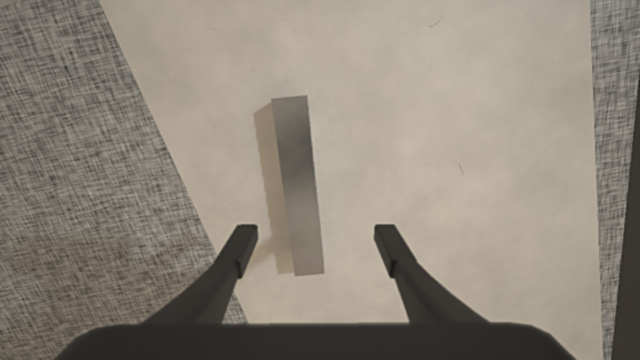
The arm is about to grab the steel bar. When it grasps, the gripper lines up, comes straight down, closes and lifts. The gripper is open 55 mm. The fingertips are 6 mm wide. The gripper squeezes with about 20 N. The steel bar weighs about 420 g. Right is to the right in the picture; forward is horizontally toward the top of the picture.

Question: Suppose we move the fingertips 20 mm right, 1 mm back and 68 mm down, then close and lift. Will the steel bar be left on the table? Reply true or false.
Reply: true

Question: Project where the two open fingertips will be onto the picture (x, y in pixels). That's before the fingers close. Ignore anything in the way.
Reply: (305, 189) and (382, 189)

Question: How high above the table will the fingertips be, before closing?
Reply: 8 mm
